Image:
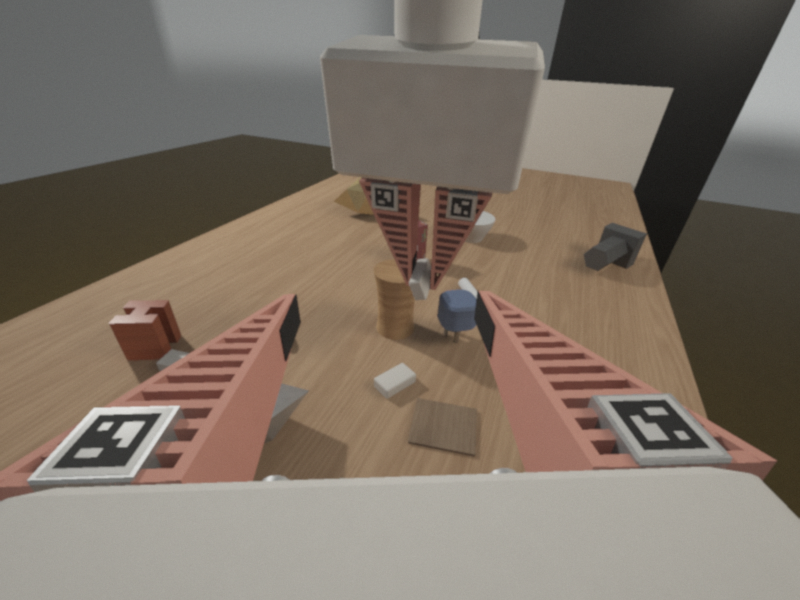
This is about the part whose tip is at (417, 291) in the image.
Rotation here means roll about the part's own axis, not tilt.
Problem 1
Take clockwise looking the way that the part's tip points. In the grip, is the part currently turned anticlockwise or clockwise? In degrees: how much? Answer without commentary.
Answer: 19° clockwise
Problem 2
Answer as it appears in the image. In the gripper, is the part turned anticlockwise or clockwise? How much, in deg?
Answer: 19° anticlockwise
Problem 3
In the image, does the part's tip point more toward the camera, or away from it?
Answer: toward
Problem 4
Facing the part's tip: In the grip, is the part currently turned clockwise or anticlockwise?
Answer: anticlockwise
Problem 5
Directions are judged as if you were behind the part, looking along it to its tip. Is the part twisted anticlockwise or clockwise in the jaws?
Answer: clockwise
